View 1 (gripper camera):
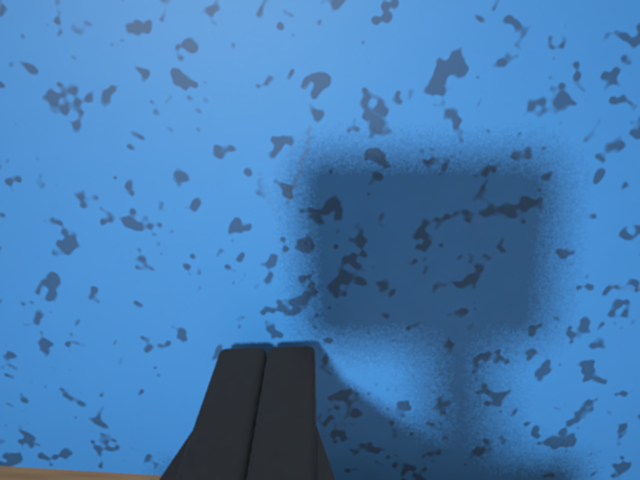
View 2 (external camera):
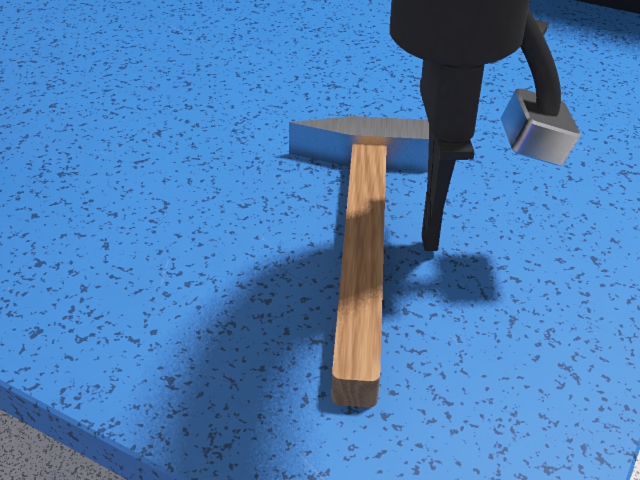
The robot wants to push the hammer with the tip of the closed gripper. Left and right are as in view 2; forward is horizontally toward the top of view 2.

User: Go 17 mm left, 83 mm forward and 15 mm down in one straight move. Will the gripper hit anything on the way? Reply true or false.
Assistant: true
